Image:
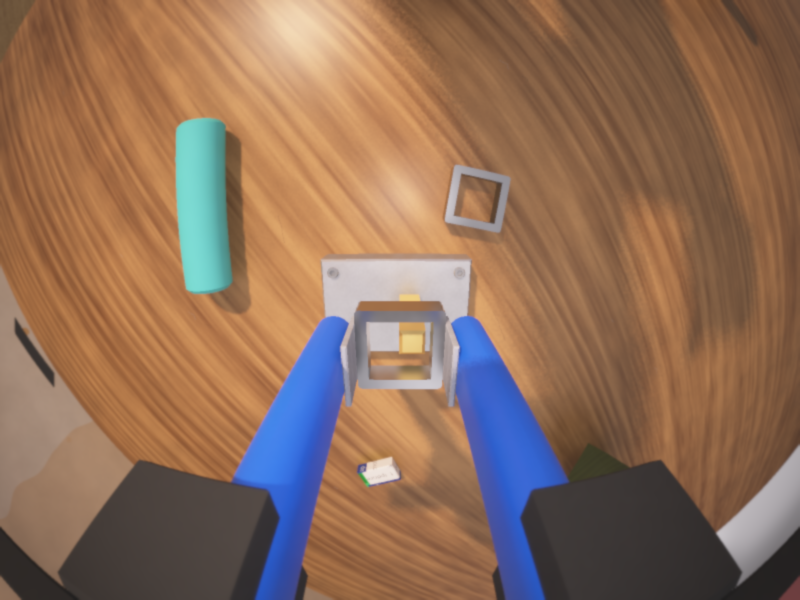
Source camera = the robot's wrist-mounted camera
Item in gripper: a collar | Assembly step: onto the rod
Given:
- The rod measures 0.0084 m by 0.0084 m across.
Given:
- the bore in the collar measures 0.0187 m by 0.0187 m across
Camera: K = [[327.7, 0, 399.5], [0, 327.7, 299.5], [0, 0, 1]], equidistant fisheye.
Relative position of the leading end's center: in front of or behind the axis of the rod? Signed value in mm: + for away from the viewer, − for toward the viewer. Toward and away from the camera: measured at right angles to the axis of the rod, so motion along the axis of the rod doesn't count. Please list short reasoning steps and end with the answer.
Leading end at (400, 339), rod at (412, 343)
Gap along the axis ≈ 1.3 mm
Pushed straight on, it lands at (400, 337)
Its miss has a component of 6.4 px toward the viewer
Scale that way ≈ 2.85 px/mm
Offset = 6.4 / 2.85 = 2.2 mm
=> -2.2

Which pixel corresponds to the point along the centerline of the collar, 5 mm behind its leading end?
(400, 346)

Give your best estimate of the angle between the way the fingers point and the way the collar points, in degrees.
0

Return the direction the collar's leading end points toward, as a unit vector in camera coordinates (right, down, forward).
[0.00, -0.31, 0.95]

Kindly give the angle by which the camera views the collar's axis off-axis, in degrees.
25

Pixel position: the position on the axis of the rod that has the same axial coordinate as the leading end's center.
(412, 345)
